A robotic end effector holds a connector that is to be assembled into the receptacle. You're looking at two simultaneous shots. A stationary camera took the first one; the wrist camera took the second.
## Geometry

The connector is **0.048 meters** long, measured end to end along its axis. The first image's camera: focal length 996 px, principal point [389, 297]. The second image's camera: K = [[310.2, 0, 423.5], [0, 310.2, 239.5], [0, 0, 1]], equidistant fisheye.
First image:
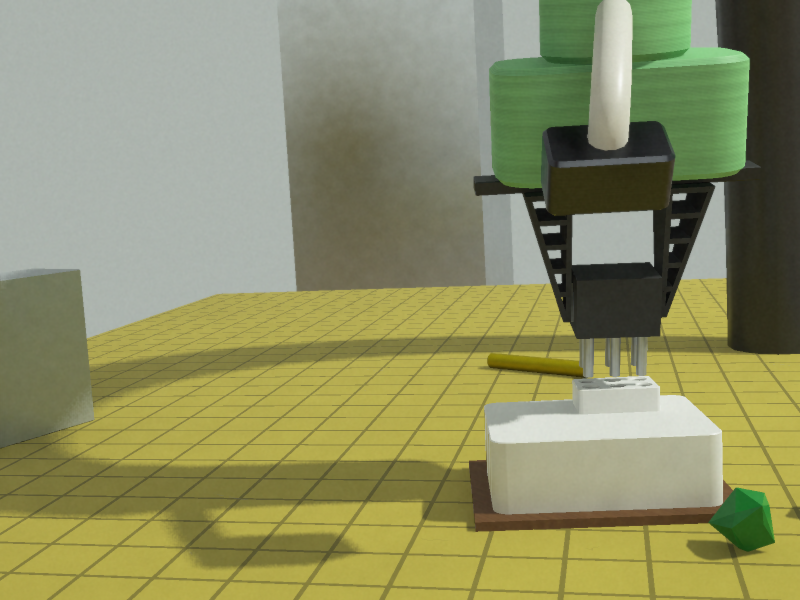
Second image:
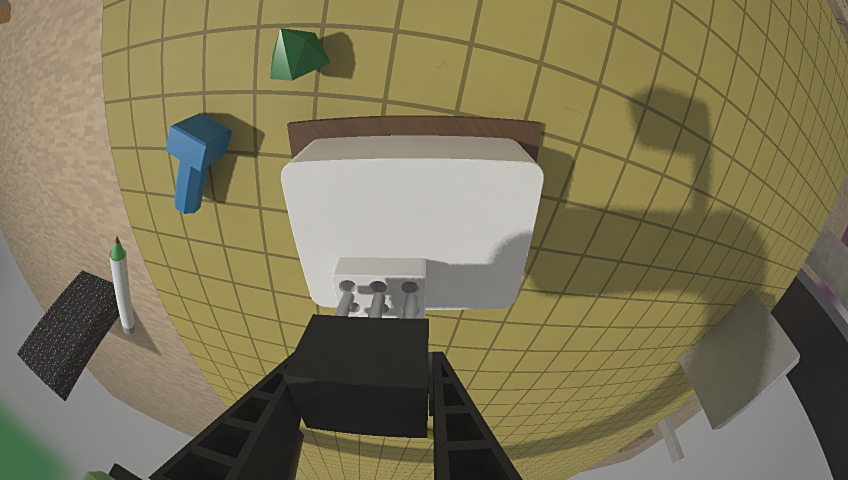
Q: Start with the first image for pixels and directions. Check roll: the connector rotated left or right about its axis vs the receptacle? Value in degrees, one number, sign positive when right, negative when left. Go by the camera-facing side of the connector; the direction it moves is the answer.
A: 0
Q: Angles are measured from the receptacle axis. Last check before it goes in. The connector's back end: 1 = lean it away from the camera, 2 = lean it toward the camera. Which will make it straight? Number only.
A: 1
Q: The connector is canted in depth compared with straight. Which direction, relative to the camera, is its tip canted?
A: Away from the camera
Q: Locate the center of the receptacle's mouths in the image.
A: [614, 382]
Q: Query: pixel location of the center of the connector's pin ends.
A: [612, 370]
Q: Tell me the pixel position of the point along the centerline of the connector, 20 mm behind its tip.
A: [613, 329]
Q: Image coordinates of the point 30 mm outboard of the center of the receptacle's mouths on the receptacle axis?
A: [612, 318]
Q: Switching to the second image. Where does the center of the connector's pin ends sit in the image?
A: [380, 310]
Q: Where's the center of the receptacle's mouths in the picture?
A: [379, 299]
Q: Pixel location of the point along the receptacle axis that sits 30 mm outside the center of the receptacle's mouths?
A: [370, 361]
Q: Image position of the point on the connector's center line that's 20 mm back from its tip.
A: [372, 345]
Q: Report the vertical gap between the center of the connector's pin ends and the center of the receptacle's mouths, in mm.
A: 6.1
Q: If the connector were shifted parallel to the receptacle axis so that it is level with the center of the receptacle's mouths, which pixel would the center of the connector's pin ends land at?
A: [382, 299]
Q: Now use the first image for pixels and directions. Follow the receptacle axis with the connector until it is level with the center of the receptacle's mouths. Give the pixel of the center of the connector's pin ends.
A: [612, 382]
